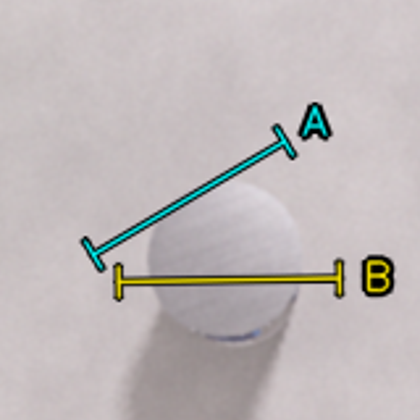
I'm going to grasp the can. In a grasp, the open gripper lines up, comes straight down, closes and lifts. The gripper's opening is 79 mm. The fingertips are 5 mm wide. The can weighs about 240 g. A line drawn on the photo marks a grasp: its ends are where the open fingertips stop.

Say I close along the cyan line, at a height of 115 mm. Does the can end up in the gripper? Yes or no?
No
